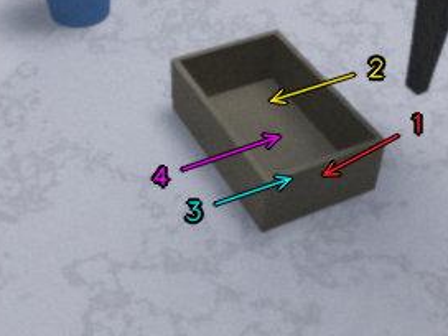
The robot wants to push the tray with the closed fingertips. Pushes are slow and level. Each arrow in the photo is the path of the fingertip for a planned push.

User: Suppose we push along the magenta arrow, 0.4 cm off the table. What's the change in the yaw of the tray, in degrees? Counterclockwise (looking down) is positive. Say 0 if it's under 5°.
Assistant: 0
